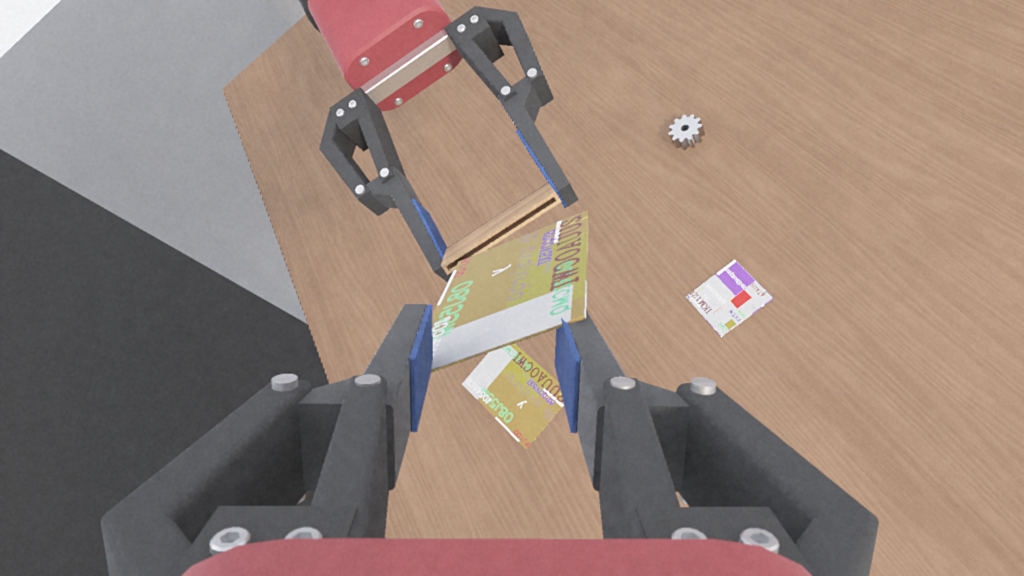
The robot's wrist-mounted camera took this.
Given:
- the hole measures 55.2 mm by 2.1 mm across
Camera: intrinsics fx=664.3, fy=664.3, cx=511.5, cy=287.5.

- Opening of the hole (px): (500, 234)
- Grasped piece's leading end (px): (521, 237)
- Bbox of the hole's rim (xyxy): [446, 197, 556, 270]
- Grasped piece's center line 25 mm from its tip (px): (514, 262)
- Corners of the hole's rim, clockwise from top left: (446, 266), (553, 197), (556, 201), (449, 270)
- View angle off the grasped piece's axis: 21.0 degrees
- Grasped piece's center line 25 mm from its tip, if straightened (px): (525, 251)
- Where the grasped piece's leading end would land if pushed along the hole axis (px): (518, 222)

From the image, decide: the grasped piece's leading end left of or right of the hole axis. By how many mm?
7.7 mm right

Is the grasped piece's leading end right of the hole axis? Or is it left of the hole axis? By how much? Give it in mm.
7.7 mm right

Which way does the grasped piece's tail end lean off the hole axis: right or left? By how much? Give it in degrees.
8.1 degrees left

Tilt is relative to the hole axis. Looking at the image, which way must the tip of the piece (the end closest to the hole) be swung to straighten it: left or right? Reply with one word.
left

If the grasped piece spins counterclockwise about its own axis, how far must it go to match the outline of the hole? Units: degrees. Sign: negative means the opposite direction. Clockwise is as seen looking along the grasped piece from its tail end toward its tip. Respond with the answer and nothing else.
+8.3

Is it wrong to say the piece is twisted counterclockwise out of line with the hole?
Yes

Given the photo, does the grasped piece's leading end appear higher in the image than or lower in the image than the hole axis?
Higher

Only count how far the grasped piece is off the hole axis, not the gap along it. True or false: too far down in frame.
False

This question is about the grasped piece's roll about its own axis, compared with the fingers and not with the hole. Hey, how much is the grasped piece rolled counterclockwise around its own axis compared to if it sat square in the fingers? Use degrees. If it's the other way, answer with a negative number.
+26.4

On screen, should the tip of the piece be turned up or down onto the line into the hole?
down
